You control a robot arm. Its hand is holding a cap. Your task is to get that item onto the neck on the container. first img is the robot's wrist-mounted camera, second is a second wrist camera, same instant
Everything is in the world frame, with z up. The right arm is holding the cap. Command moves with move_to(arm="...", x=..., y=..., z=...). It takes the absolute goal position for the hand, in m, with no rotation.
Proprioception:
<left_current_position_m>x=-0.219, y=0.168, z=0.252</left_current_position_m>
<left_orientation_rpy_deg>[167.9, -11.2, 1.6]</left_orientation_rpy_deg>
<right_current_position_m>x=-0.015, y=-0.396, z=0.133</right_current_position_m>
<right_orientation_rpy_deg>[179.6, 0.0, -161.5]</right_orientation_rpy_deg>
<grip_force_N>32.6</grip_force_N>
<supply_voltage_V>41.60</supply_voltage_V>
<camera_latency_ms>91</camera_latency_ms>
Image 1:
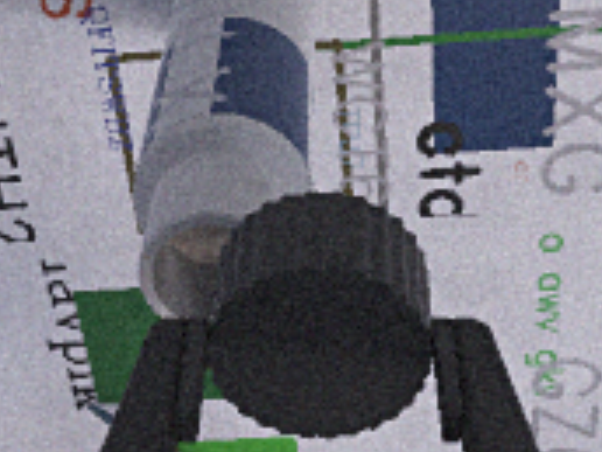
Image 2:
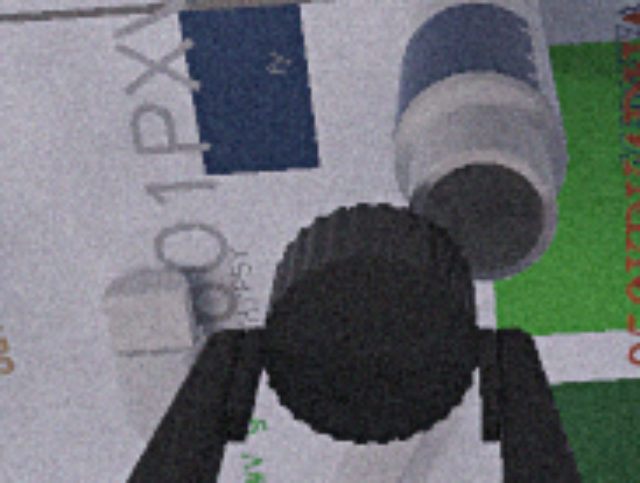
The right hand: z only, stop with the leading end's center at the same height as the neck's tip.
move_to(arm="right", x=-0.015, y=-0.396, z=0.123)

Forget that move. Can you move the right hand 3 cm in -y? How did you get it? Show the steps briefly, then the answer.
Now at x=-0.015, y=-0.396, z=0.133
Move by x=0.000, y=-0.030, z=0.000
x: -0.015 + 0.000 = -0.015
y: -0.396 - 0.030 = -0.426
z: 0.133 + 0.000 = 0.133
Answer: move_to(arm="right", x=-0.015, y=-0.426, z=0.133)
